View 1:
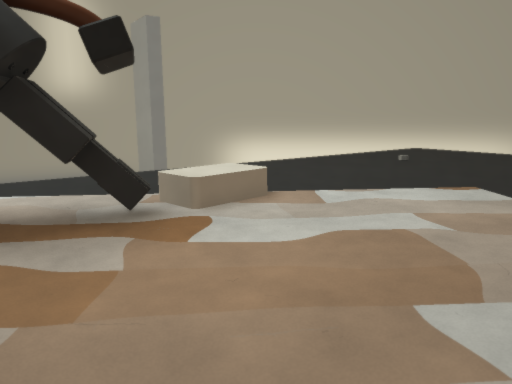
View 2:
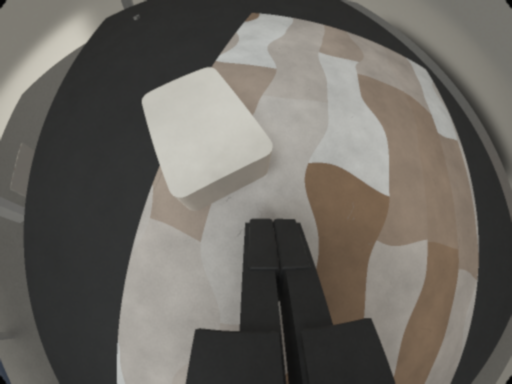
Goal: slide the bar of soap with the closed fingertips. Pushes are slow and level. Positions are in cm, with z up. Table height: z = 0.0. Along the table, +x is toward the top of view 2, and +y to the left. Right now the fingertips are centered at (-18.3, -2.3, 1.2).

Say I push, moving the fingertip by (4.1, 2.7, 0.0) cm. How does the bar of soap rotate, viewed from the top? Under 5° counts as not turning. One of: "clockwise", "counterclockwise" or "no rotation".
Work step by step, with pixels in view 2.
The push goes from (271, 236) to (219, 160).
In view 2, it goes mostly up.
The center of mass is at (199, 128).
The push's line passes through the center of mass.
Pushing up, through the center of mass, slides it with almost no turn.
Answer: no rotation
